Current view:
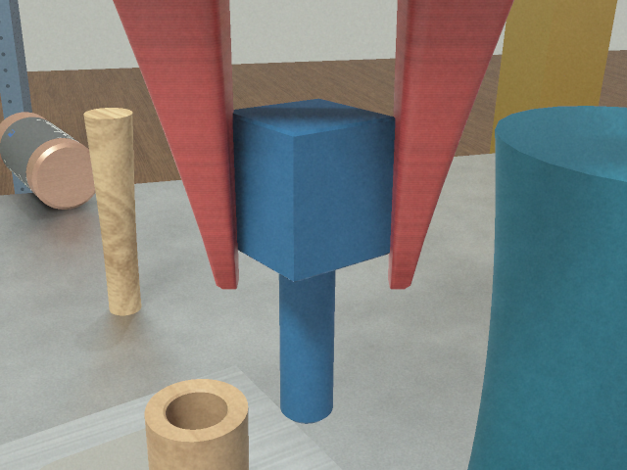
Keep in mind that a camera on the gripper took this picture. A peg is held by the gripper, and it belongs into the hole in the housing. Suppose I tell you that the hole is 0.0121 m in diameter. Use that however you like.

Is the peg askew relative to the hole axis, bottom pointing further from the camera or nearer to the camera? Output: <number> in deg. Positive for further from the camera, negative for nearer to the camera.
-2.5

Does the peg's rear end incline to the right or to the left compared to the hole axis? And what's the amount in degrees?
left, 0.8°

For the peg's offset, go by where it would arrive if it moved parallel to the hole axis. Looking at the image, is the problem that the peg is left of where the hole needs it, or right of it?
It's right of it.

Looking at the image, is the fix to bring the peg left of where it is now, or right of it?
The fix is to bring it left.

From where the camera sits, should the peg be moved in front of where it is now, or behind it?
behind

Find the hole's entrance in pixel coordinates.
(196, 408)

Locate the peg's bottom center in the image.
(306, 411)

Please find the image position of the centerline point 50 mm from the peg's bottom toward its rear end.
(307, 162)

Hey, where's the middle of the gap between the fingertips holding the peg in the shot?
(313, 283)

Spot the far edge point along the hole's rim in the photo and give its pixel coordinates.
(198, 390)

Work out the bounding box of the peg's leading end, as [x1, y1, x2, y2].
[285, 399, 327, 423]

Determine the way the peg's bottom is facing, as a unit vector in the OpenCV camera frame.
[-0.01, 0.93, 0.36]

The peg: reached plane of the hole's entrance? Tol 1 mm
yes

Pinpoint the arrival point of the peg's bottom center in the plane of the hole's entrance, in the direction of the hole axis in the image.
(306, 412)

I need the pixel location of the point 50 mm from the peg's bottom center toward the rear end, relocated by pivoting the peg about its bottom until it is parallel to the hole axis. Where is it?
(312, 166)

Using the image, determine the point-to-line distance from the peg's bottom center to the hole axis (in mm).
21.5 mm
